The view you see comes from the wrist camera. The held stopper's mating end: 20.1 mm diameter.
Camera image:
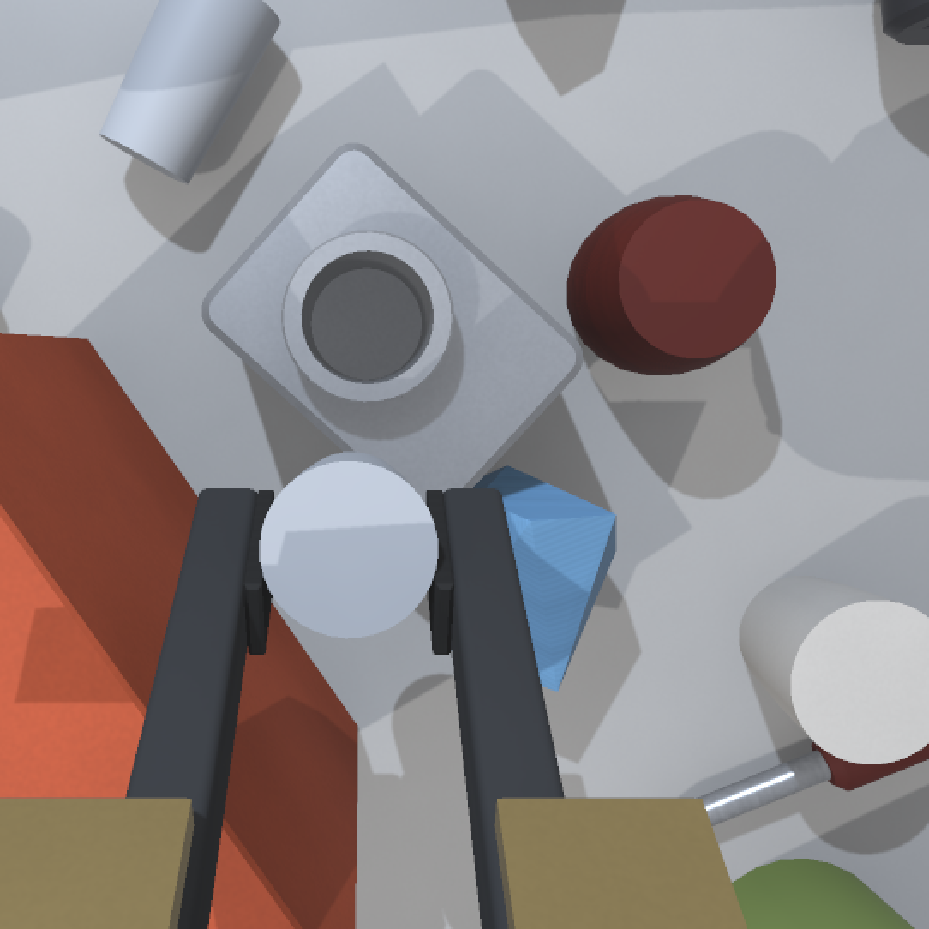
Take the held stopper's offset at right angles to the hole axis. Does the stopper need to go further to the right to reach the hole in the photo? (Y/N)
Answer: Y

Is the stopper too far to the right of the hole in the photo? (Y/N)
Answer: N

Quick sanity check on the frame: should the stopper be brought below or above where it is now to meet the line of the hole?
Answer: Above

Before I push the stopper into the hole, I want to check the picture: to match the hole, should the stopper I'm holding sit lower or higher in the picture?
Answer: higher

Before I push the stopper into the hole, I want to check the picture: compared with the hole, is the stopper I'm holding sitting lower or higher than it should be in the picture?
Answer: lower
